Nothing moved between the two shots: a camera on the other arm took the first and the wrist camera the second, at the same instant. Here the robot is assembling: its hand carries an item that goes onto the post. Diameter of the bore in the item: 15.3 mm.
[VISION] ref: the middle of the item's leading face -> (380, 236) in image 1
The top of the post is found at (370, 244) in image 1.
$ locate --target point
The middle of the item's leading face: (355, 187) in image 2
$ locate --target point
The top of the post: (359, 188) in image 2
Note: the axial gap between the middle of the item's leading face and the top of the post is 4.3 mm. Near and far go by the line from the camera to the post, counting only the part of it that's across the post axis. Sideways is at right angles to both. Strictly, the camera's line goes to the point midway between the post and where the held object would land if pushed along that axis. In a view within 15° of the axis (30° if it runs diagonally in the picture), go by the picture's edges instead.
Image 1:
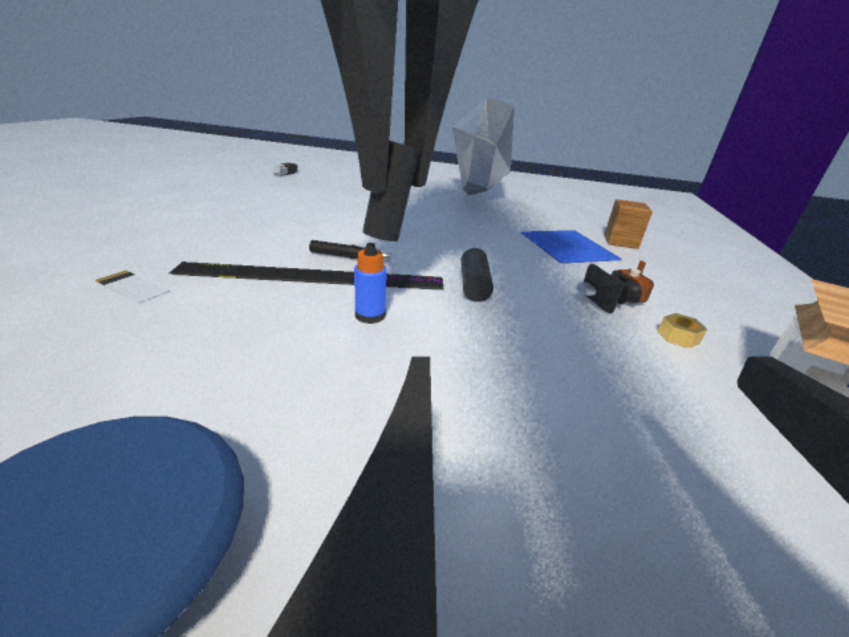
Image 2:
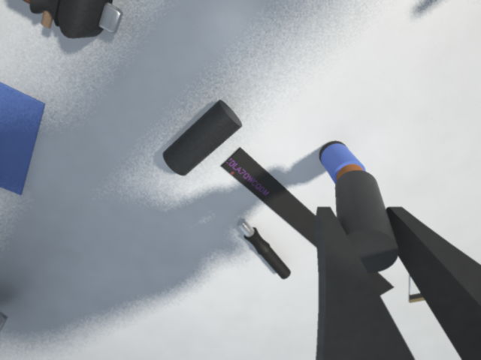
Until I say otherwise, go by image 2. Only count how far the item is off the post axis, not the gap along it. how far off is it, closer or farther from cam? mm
closer, 4.7 mm
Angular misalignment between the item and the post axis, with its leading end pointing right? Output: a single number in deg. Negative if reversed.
12
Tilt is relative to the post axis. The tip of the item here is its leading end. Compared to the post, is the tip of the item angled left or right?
Right.
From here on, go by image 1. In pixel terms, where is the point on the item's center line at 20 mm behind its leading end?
(389, 196)
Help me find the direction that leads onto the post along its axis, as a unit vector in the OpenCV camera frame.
[-0.07, 0.85, 0.52]
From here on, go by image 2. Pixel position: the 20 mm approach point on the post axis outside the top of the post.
(377, 212)
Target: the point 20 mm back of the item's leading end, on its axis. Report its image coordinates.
(360, 211)
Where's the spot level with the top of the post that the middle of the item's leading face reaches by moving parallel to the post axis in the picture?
(352, 183)
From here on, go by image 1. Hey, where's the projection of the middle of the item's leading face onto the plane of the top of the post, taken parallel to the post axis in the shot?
(380, 244)
